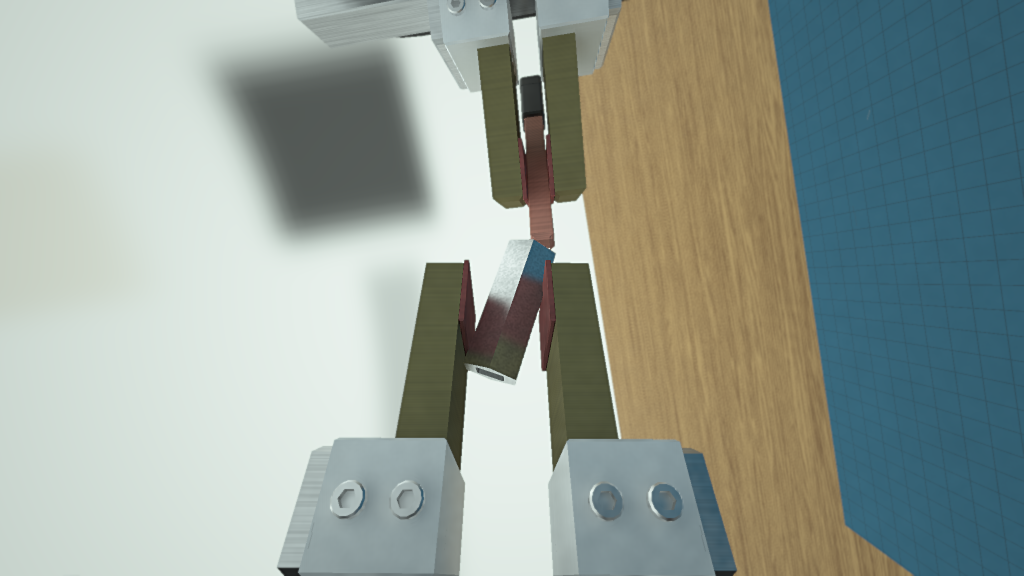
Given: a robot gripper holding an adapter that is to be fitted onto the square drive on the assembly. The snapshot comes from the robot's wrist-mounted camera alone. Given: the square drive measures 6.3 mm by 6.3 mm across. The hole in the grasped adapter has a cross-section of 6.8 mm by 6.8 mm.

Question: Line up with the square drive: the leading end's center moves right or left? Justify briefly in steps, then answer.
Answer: Leading end at (531, 252), square drive at (543, 244)
Gap along the axis ≈ 2.7 mm
Pushed straight on, it lands at (531, 244)
Its miss has a component of 11.7 px left
Scale that way ≈ 3.75 px/mm
Offset = 11.7 / 3.75 = 3.1 mm
Answer: right

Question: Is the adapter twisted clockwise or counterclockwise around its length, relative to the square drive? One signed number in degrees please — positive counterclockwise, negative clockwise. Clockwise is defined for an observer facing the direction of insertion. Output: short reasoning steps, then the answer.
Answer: Across its leading end, its midline runs from (509, 245) to (554, 259)
Matched to the square drive, that would run from (509, 248) to (554, 256)
So it's rolled about 11° clockwise
Answer: -11

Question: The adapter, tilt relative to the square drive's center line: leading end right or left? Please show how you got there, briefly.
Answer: Leading end at (531, 252)
30 mm back along its center line: (495, 359)
If it were straight, that would be at (537, 357)
The difference has a component of 44.0 px left
At about 4.41 px/mm, that's 44.0 / 4.41 = 10.0 mm
Its rear end leans asin(10.0 / 30) = 19° that way, so its leading end points right
Answer: right

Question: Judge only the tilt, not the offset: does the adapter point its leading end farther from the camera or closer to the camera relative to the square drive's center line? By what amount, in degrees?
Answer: closer, 10°

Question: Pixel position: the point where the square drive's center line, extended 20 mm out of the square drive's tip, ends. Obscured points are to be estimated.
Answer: (547, 307)

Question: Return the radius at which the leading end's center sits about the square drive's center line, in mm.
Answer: 3.1 mm
